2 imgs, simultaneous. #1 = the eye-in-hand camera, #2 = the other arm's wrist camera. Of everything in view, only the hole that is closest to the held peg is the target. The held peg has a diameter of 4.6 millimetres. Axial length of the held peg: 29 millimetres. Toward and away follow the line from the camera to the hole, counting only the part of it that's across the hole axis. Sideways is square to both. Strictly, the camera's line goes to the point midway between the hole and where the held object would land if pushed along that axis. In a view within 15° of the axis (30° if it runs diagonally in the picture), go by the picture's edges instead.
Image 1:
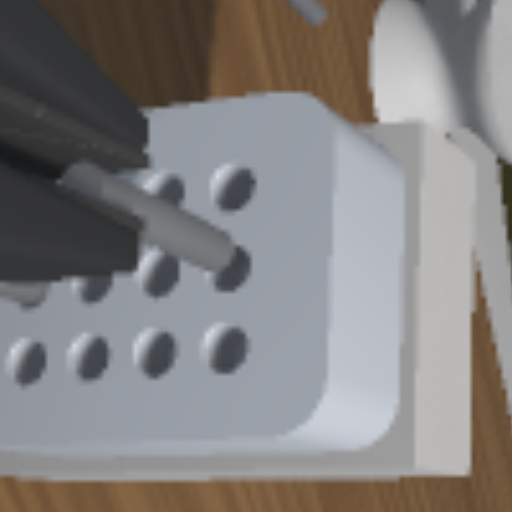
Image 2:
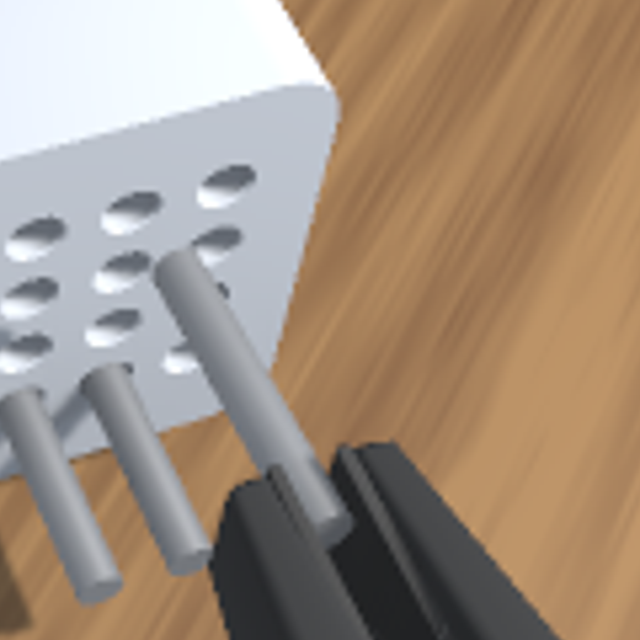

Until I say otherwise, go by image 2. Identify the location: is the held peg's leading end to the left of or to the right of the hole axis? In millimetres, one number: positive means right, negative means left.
1.2

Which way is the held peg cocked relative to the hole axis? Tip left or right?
Left

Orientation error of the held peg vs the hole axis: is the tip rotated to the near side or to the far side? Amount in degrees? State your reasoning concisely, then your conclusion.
Tip at [175, 266]
20 mm back along its center line: [277, 446]
If it were straight, that would be at [273, 457]
The difference has a component of 7.1 px to the near side
At about 5.25 px/mm, that's 7.1 / 5.25 = 1.4 mm
Its rear end leans asin(1.4 / 20) = 4° that way, so its tip points to the far side
Answer: 4° to the far side

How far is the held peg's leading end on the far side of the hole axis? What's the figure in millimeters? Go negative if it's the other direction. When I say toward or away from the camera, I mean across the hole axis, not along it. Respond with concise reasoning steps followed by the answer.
Image 2: tip at [175, 266], hole at [132, 212]
Image 1: tip at [214, 250], hole at [227, 266]
Let g be the gap along the axis, d the offset away from image 2's camera, and s the offset to the right in image 2
s ≈ 1.2 mm
In image 2 it looks 5.8 mm out along the axis: 0.85 g + 0.52 d = 5.8
In image 1 it looks -1.1 mm across the axis (down is positive): 0.69 d + 0.72 s = -1.1
Solving: g = 8.6 mm, d = -2.8 mm
Answer: -2.8
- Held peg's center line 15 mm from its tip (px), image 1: [150, 220]
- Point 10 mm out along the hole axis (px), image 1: [183, 249]
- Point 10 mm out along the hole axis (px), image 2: [176, 299]
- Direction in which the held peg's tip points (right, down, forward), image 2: [-0.34, -0.70, 0.63]
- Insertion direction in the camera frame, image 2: [-0.33, -0.75, 0.58]
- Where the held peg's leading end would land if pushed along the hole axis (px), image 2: [136, 191]
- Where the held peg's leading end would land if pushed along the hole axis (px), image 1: [251, 265]
